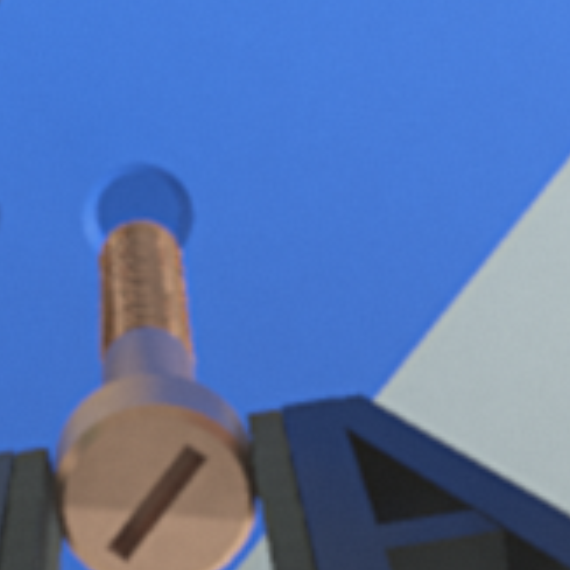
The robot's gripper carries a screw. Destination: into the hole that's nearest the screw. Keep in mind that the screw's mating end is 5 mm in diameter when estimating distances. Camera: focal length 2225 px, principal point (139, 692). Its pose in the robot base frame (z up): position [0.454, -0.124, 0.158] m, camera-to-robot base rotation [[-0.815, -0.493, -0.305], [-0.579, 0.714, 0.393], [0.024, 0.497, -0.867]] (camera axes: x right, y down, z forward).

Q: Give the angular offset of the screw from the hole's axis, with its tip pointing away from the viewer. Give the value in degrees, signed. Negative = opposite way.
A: 0
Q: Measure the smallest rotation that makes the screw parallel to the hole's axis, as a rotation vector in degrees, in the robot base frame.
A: [0, 0, 0]
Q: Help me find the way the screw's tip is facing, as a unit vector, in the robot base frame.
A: [0.00, 0.00, -1.00]
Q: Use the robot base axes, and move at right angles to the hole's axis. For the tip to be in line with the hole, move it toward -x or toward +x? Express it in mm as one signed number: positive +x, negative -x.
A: 0.0
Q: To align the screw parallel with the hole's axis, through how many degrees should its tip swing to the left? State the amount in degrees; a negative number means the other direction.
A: 0
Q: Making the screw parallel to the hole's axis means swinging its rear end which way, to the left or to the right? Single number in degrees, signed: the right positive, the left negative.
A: 0
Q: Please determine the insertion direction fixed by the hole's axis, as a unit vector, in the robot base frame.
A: [0.00, 0.00, -1.00]
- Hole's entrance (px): (138, 217)
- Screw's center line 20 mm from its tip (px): (148, 385)
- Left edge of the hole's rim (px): (95, 220)
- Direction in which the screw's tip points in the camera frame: [-0.02, -0.50, 0.87]
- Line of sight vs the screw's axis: 19 degrees
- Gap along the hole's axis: 7.9 mm
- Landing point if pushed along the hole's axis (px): (137, 217)
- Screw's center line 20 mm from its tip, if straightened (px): (149, 385)
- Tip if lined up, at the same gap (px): (141, 258)
